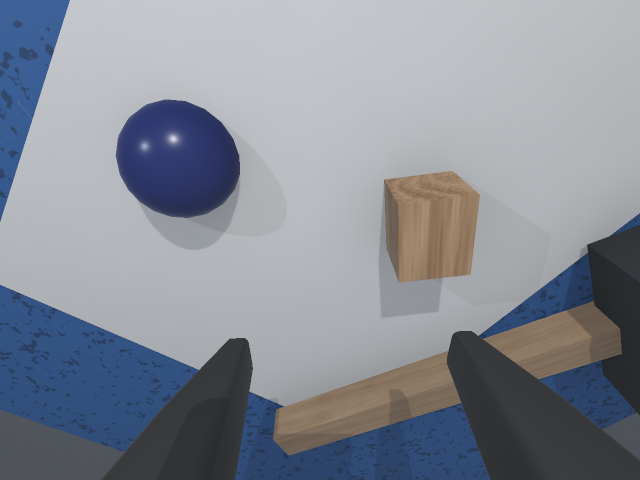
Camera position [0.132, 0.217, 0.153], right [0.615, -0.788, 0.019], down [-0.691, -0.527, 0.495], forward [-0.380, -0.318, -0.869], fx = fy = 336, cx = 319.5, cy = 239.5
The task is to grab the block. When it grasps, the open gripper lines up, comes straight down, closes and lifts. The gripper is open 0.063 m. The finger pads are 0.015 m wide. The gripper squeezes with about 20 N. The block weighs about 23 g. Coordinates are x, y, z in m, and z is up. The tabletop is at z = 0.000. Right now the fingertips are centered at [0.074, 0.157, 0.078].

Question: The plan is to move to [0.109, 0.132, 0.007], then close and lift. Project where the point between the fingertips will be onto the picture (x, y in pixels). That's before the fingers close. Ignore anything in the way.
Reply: [423, 216]

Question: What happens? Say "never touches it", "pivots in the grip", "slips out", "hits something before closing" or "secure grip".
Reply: secure grip

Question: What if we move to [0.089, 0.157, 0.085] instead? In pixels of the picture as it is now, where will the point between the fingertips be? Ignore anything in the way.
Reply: [387, 339]

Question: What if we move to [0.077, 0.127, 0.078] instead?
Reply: [423, 381]
